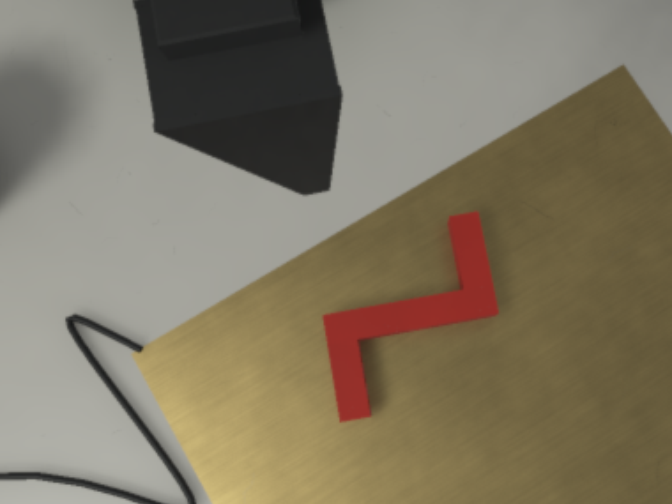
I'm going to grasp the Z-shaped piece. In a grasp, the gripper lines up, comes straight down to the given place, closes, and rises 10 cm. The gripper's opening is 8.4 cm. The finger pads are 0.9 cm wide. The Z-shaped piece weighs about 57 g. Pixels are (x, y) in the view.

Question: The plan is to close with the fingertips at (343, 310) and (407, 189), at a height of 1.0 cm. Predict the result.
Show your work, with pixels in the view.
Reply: Way in: a finger hits the Z-shaped piece at (343, 311).
Answer: A finger hits the Z-shaped piece on the way in.
